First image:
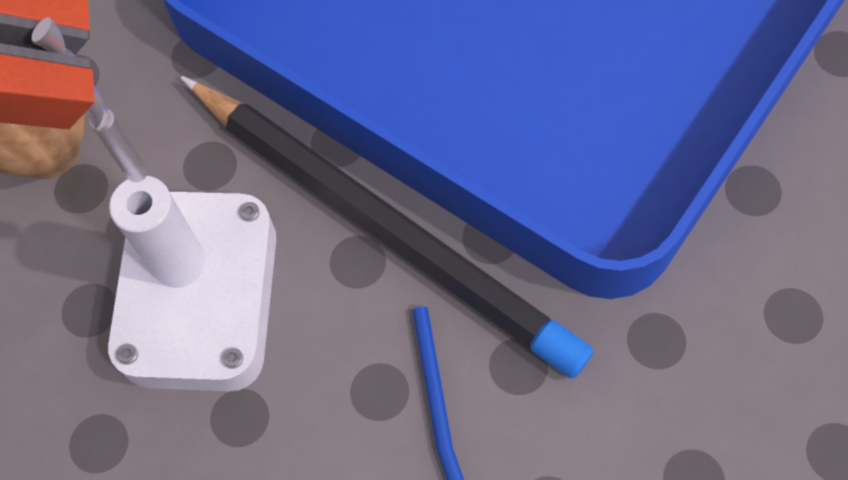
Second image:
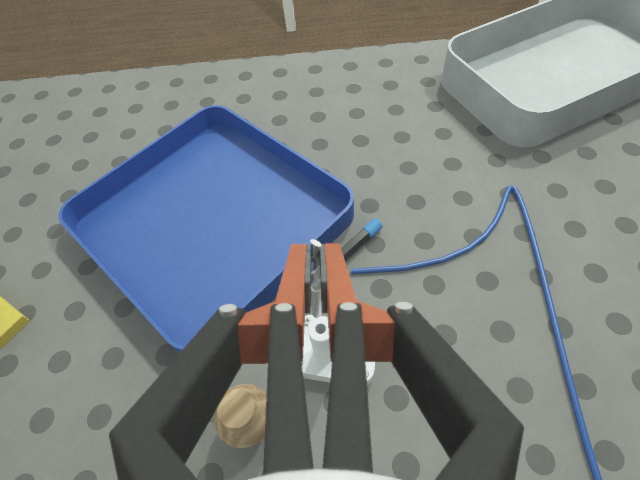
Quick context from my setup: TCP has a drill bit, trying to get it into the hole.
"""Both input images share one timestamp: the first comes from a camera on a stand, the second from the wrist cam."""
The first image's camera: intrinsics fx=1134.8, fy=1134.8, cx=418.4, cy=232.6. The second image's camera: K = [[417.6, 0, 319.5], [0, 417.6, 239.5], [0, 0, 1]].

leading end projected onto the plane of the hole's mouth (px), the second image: [318, 323]

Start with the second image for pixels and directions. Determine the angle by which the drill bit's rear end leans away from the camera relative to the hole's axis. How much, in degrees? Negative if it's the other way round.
1
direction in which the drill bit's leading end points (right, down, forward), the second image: [0.00, 0.57, 0.82]

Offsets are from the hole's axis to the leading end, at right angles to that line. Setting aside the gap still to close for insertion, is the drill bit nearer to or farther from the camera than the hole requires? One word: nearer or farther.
farther

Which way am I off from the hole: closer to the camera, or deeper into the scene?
Deeper into the scene.
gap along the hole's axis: 13 mm
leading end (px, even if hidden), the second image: [316, 313]
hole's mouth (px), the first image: [139, 202]

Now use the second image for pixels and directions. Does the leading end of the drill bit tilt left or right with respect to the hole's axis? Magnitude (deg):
left, 5°

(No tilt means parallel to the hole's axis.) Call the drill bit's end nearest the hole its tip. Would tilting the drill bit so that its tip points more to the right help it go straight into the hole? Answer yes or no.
yes
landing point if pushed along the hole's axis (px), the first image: [152, 196]
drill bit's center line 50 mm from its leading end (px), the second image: [316, 264]
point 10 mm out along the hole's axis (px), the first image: [127, 184]
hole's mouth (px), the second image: [320, 328]
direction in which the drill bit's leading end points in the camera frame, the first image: [0.01, 0.31, 0.95]
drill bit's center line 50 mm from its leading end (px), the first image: [70, 72]
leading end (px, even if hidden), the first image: [137, 172]
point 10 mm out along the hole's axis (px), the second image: [319, 321]

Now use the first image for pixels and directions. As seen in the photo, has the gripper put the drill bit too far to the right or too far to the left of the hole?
It has put it too far to the right.

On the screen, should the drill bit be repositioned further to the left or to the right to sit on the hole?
It should be repositioned further to the left.

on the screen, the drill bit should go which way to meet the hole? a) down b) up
a

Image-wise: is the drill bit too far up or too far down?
Too far up
